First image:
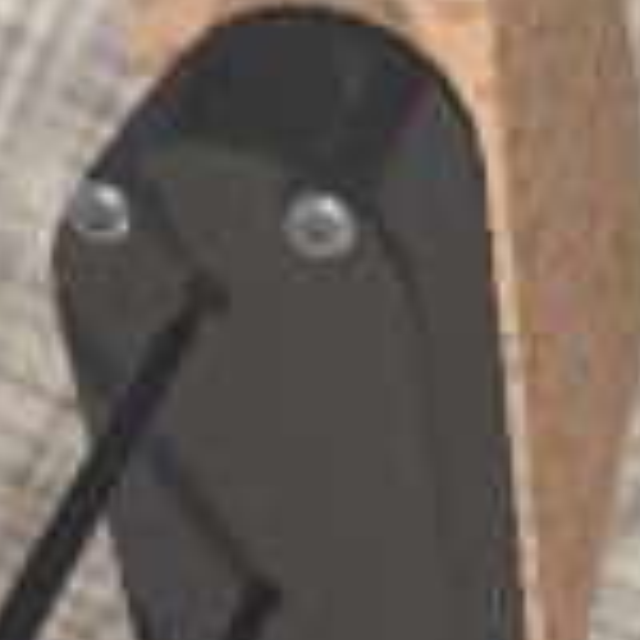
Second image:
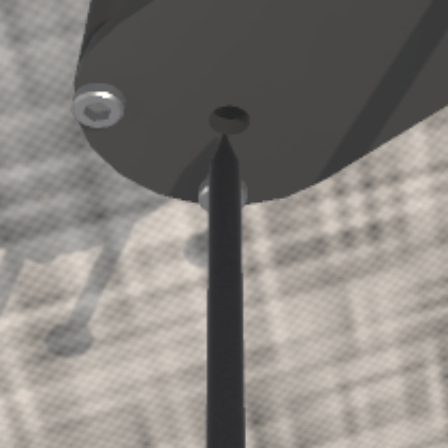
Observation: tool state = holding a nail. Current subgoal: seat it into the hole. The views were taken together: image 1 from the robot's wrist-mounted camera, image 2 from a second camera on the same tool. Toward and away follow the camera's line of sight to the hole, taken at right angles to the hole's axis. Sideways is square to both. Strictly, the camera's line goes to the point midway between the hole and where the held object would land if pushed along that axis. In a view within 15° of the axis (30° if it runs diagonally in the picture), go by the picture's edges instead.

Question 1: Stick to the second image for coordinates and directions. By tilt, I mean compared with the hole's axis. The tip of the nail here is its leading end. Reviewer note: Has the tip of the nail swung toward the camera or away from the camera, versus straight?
The tip has swung 2.6° away from the camera.
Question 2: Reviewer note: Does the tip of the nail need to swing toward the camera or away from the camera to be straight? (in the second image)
The tip needs to swing 2.6° toward the camera.
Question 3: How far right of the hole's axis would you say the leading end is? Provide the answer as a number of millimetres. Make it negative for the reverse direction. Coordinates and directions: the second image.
-0.3
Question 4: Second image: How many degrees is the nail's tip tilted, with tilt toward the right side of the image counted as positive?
-3.3°
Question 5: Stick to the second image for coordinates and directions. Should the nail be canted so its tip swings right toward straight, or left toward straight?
Right
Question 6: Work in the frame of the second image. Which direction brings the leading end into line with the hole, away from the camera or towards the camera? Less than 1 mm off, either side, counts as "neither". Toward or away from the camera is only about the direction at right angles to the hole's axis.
neither
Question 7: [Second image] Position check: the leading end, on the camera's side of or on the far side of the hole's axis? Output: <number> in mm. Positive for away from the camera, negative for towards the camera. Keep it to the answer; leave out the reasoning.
0.4
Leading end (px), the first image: (196, 301)
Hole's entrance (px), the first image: (206, 295)
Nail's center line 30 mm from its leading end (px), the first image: (27, 606)
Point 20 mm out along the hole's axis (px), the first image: (99, 468)
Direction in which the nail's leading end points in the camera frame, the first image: [0.27, -0.49, 0.83]
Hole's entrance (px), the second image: (229, 120)
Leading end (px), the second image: (224, 135)
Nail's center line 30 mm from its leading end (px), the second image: (225, 401)
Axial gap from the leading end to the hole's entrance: 1.6 mm
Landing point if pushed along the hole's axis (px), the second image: (225, 123)
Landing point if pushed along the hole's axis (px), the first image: (204, 289)
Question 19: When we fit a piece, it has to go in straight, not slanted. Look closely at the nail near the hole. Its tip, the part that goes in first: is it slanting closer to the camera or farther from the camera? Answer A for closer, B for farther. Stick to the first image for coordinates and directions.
A
